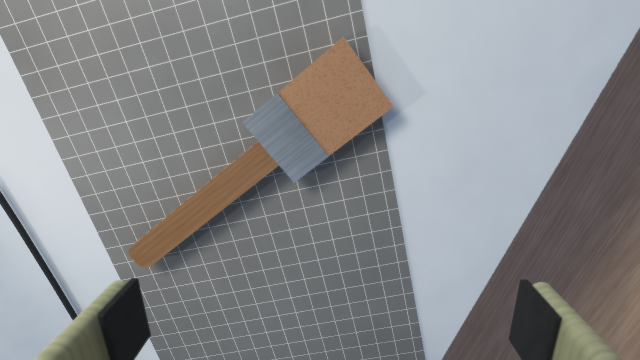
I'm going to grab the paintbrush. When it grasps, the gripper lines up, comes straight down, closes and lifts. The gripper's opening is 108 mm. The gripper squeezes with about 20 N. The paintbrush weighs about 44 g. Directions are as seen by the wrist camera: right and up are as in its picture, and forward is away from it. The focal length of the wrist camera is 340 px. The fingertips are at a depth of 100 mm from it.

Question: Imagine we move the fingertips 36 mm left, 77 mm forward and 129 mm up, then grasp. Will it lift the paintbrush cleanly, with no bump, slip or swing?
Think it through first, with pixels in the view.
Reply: Open fingertips: (151, 6) and (357, 0)
Their height above the table: 6 mm
Way in: clear.
Between the pads: nothing. They close 7 mm to the side of it.
Answer: No

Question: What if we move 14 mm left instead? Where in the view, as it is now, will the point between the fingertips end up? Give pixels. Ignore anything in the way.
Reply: (278, 308)

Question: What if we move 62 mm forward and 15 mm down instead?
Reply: (323, 290)
